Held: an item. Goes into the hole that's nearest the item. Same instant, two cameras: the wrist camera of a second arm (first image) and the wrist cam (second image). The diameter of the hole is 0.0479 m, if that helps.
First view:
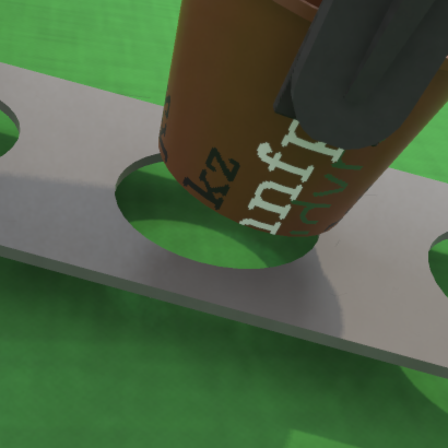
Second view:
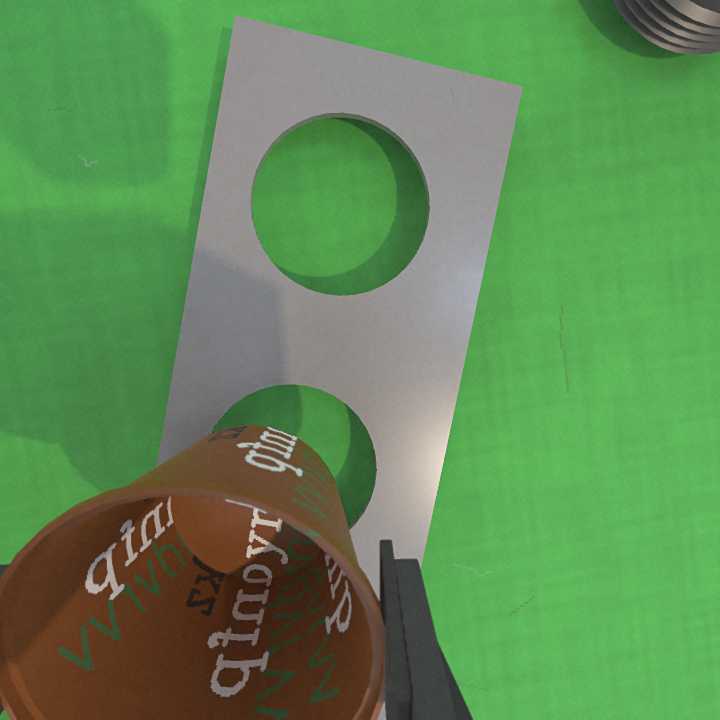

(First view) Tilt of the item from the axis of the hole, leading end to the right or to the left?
left
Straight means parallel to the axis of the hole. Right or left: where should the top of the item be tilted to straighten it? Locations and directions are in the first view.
left
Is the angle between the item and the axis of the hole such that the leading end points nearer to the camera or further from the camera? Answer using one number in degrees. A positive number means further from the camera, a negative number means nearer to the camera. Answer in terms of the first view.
1
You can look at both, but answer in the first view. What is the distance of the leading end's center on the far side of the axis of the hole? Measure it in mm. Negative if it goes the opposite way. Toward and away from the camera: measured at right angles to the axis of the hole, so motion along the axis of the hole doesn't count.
-6.9
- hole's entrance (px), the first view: [219, 203]
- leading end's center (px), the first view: [253, 170]
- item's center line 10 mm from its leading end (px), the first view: [272, 131]
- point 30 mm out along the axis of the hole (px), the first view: [249, 82]
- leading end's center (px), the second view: [254, 505]
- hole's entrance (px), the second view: [290, 470]
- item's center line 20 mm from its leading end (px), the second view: [233, 559]
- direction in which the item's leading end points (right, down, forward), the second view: [-0.01, -0.23, 0.97]
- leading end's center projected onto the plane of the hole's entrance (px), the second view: [262, 485]
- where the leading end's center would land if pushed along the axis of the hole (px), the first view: [238, 225]
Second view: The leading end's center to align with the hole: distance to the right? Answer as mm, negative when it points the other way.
5.8
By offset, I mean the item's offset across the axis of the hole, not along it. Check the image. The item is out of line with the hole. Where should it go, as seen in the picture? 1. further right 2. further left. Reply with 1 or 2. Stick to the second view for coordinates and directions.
1
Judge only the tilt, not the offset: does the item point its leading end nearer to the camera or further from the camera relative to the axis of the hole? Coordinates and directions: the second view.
nearer
